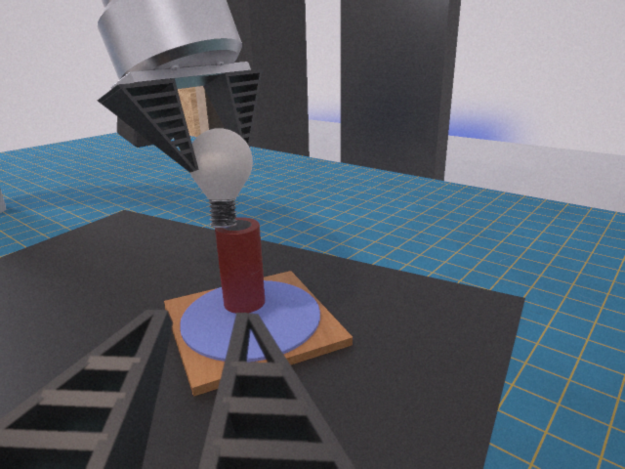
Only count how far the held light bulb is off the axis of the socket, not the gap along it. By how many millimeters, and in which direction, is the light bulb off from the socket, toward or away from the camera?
7 mm toward the camera
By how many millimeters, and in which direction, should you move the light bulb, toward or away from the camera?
7 mm away from the camera
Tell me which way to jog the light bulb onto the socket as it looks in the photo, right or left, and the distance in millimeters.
Right, 8 millimeters
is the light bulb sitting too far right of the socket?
no
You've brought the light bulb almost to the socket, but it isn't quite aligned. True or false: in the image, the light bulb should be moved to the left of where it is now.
False
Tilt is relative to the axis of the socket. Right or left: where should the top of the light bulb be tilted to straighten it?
left
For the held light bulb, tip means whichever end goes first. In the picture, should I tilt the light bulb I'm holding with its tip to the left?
No
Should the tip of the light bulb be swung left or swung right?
It should be swung right.
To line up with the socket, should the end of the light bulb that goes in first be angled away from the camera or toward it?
away
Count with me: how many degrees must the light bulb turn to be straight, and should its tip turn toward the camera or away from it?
11 degrees, away from the camera.
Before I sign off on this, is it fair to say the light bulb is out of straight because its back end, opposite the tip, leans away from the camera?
Yes
